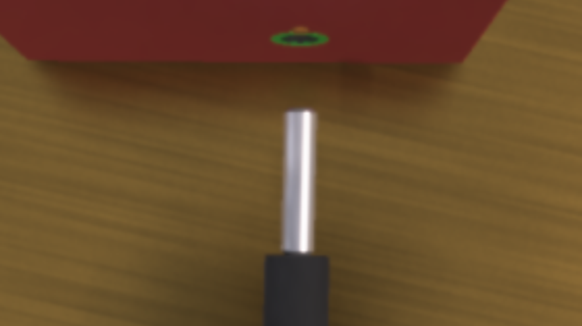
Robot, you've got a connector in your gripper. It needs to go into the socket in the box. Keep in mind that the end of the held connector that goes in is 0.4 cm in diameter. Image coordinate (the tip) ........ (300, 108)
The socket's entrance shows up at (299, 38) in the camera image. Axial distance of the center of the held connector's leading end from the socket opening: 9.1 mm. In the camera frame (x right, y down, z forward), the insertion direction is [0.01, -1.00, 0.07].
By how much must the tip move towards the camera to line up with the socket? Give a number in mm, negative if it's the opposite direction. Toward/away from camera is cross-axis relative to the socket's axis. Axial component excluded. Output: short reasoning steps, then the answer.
Tip at (300, 108), socket at (299, 38)
Gap along the axis ≈ 9.1 mm
Pushed straight in, it lands at (301, 35)
Its miss has a component of 3.1 px nearer to the camera
Scale that way ≈ 1.81 px/mm
Offset = 3.1 / 1.81 = 1.7 mm
=> -1.7
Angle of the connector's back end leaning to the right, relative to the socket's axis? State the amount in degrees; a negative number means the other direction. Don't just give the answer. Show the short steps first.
Tip at (300, 108)
20 mm back along its center line: (296, 271)
If it were straight, that would be at (299, 271)
The difference has a component of 2.7 px to the left
At about 8.2 px/mm, that's 2.7 / 8.2 = 0.3 mm
Its back end leans asin(0.3 / 20) = 1° that way, so its tip points to the right
=> -1
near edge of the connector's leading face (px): (300, 107)
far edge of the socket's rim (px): (299, 43)
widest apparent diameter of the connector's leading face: 23 px
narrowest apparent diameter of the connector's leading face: 2 px
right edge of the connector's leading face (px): (312, 109)
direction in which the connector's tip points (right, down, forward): [0.02, -1.00, 0.01]
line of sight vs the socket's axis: 77 degrees
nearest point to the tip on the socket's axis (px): (299, 111)
